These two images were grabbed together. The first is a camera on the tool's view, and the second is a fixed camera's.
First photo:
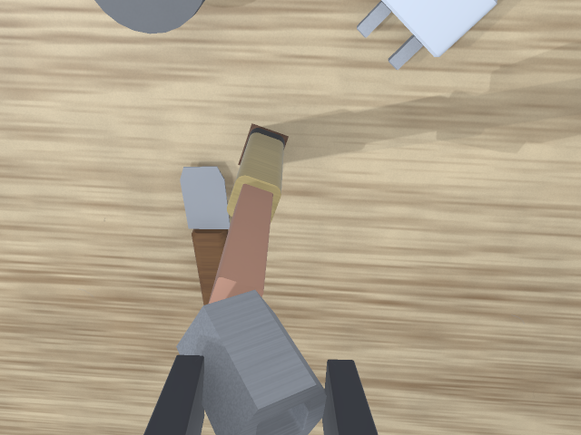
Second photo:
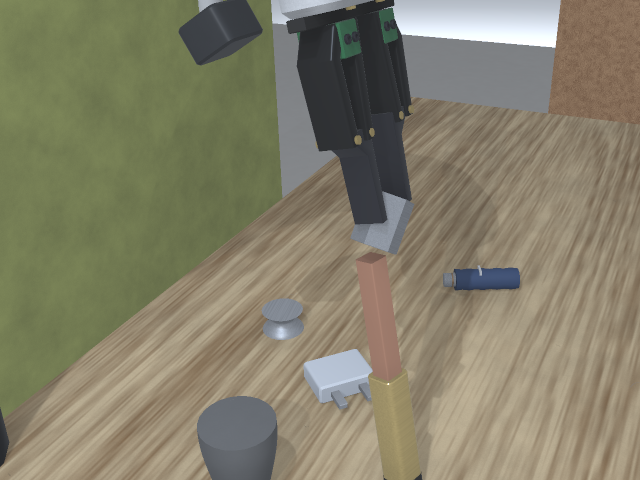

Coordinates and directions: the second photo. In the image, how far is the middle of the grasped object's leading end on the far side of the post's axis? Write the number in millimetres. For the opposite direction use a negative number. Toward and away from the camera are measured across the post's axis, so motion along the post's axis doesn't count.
-2.4
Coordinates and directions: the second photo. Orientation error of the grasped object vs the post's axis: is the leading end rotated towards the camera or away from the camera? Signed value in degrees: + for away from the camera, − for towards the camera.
-20.7
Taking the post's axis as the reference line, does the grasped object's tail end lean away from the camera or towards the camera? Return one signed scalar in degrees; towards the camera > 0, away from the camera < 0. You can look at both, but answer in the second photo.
-20.7
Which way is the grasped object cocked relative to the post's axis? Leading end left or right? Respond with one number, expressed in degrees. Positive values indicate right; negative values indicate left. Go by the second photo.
-27.7
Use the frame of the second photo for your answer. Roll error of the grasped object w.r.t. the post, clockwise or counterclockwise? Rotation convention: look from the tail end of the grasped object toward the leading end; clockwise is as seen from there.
counterclockwise
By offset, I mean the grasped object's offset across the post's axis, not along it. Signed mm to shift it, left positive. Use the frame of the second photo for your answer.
2.2 mm
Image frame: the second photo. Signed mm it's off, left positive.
-2.2 mm
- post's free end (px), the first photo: (234, 302)
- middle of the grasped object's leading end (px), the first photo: (227, 328)
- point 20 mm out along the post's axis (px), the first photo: (225, 349)
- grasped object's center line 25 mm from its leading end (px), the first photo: (271, 408)
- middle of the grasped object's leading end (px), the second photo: (373, 246)
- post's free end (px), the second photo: (370, 257)
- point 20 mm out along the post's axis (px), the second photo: (365, 224)
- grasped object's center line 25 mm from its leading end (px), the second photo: (388, 204)
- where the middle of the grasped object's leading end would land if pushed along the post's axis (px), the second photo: (374, 258)
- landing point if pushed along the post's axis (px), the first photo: (230, 312)
